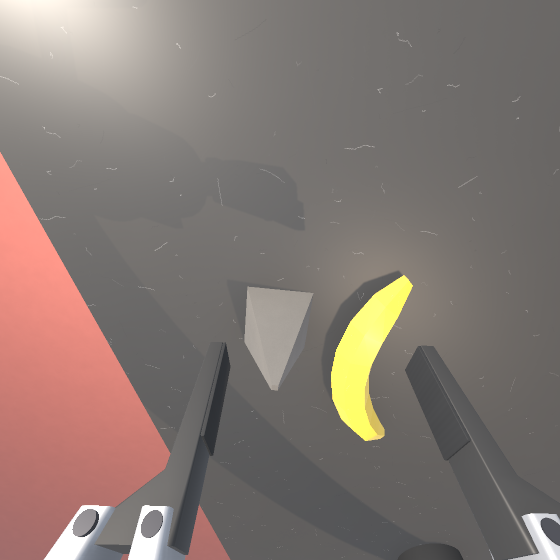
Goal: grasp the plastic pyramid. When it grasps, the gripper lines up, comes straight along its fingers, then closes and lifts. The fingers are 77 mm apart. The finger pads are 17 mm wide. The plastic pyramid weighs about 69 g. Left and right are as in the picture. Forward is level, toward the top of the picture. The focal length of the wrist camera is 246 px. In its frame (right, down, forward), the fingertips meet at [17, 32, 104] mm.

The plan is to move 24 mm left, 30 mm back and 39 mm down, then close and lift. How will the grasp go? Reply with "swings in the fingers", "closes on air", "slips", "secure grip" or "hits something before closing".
secure grip
